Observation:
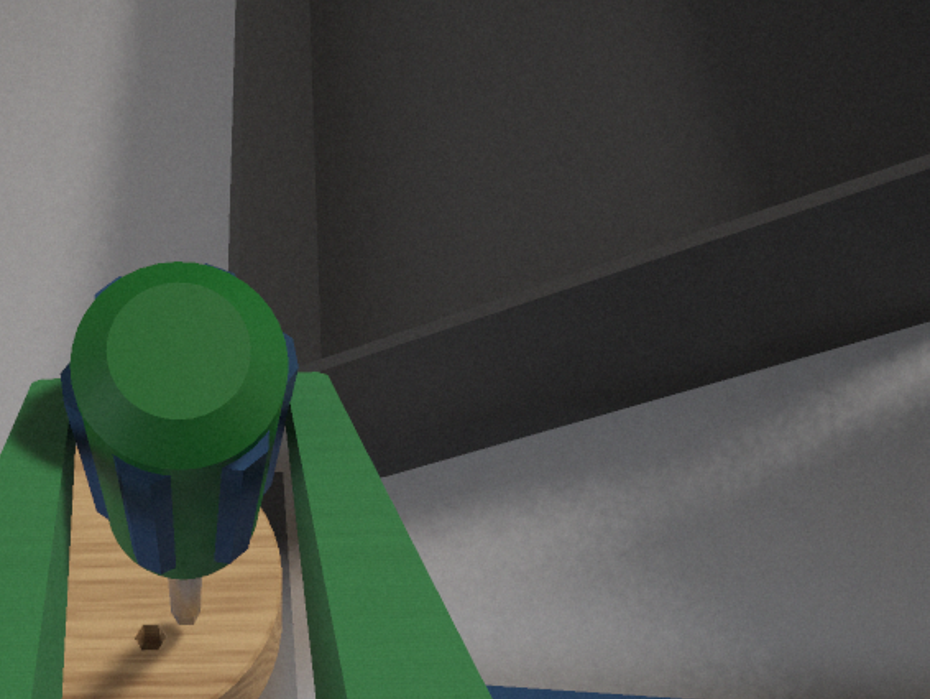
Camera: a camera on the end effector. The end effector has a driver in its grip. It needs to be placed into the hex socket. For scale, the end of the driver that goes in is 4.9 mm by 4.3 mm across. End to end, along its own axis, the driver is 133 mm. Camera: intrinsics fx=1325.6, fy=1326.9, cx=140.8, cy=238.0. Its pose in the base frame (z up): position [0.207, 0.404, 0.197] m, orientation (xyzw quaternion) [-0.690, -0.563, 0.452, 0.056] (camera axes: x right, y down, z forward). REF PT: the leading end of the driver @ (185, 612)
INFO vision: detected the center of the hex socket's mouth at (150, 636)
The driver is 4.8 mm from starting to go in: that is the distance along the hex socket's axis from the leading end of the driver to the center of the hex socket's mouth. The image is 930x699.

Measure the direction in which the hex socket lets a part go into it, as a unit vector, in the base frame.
[0.01, -0.50, -0.87]

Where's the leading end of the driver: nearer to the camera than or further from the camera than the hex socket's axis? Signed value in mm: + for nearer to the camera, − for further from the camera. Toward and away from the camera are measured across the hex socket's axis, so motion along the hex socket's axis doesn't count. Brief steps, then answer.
Leading end at (185, 612), hex socket at (150, 636)
Gap along the axis ≈ 4.8 mm
Pushed straight in, it lands at (187, 626)
Its miss has a component of 5.9 px further from the camera
Scale that way ≈ 5.44 px/mm
Offset = 5.9 / 5.44 = 1.1 mm
Answer: -1.1

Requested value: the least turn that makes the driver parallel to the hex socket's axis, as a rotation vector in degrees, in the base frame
[3, -18, 10]

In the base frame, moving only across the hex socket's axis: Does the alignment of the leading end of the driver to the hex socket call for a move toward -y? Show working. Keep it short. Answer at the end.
Move to the right ≈ -6.4 mm, along [-0.14, 0.86, -0.49]
Move further from the camera ≈ -1.1 mm, along [-0.99, -0.13, 0.06]
y: -6.4 × 0.86 + -1.1 × -0.13 = -5.4 mm
Answer: yes

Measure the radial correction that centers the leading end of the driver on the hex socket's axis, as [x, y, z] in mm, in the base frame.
[2.0, -5.4, 3.1]

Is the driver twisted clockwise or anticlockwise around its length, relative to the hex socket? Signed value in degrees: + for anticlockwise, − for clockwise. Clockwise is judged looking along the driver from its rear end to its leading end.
+1

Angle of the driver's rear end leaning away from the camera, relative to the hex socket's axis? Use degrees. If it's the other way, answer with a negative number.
-20

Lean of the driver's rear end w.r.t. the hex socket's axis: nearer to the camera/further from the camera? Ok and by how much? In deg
20° nearer

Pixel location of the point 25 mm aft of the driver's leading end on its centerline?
(185, 587)

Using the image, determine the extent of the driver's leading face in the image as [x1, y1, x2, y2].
[172, 598, 199, 625]

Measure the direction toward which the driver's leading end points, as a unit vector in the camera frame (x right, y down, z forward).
[0.03, 0.41, 0.91]

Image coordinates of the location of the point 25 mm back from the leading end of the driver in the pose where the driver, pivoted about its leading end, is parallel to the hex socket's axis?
(177, 531)
